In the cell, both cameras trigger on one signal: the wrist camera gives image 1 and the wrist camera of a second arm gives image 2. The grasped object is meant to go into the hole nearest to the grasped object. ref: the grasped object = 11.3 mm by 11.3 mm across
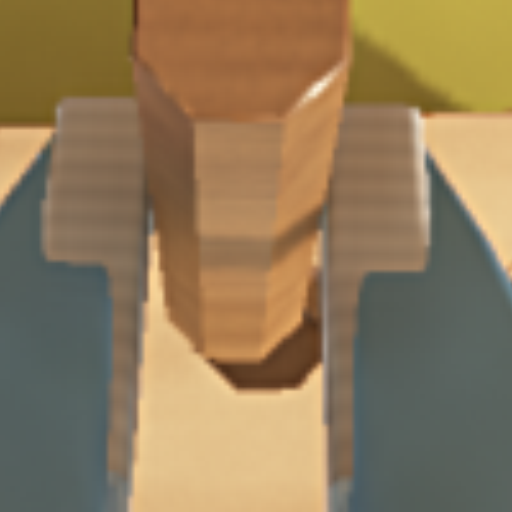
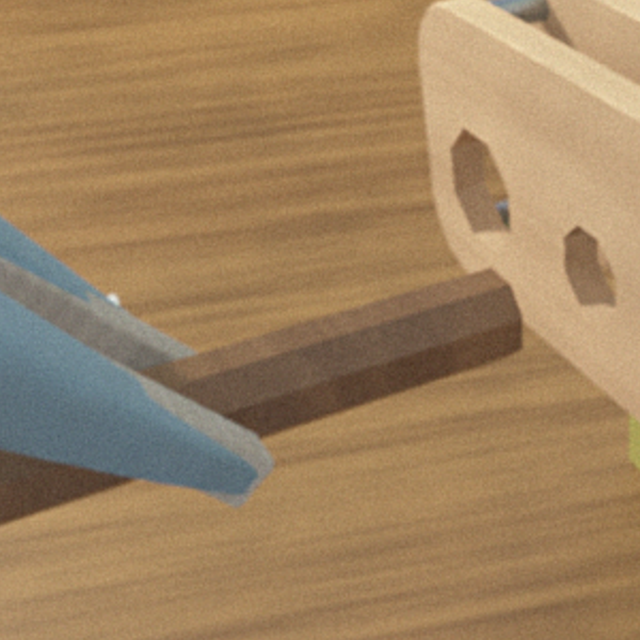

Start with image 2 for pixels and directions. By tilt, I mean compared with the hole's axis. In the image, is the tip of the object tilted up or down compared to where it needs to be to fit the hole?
down
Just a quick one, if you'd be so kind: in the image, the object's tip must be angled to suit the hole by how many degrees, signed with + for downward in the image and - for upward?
-2°
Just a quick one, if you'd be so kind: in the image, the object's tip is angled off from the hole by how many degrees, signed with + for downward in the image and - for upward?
+2°
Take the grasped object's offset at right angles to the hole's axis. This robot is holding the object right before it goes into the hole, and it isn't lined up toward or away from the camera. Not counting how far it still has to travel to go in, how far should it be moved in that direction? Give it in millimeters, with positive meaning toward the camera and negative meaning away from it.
-2.8 mm
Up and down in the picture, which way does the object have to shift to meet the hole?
Up
